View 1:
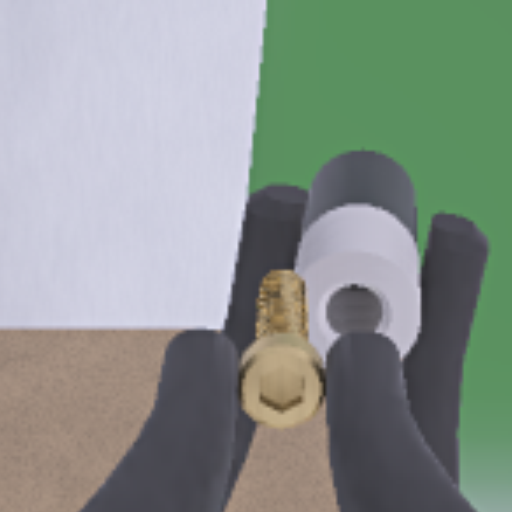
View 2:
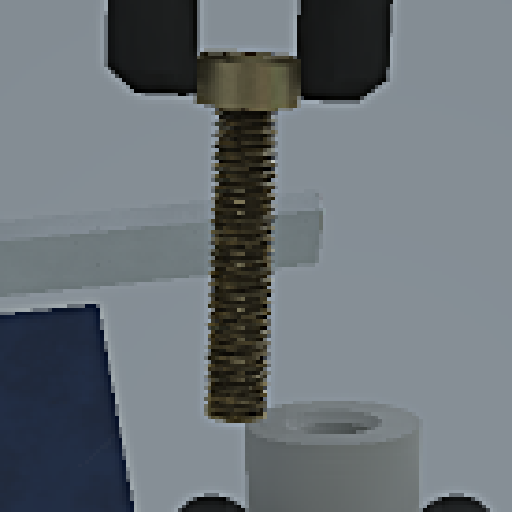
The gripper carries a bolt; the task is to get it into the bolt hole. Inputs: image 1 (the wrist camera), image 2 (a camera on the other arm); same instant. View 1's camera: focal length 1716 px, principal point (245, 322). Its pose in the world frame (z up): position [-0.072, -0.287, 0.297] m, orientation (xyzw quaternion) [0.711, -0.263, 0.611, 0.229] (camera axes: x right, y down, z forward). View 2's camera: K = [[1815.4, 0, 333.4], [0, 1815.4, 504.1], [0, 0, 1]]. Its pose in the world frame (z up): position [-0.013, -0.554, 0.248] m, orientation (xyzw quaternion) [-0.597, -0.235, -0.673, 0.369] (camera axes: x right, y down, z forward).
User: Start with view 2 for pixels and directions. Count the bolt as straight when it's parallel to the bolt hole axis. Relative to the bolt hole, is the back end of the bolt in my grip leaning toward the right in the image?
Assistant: Yes
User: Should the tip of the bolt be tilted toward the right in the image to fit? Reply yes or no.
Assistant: yes
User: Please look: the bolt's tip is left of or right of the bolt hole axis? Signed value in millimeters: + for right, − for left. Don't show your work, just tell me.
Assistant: -9
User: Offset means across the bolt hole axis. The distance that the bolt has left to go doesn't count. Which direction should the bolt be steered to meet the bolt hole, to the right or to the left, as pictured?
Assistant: It should be steered to the right.
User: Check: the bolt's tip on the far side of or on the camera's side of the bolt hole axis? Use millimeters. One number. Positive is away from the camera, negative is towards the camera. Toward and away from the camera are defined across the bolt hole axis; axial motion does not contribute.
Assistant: 2
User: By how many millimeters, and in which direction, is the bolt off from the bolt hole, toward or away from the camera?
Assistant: 2 mm away from the camera
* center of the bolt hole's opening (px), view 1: (354, 314)
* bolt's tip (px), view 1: (283, 291)
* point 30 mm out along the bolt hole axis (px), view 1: (347, 406)
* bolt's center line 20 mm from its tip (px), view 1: (282, 347)
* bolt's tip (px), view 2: (235, 415)
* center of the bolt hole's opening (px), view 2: (332, 422)
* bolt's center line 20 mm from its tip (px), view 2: (243, 199)
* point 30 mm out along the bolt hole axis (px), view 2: (330, 89)
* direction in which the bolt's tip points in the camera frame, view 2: [-0.05, 0.96, 0.28]
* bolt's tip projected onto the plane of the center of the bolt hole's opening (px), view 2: (235, 419)
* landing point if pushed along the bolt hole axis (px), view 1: (283, 290)
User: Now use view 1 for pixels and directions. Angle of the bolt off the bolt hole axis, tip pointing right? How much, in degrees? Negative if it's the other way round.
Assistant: -3.3
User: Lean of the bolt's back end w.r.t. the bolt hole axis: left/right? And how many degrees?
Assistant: 3.3° right
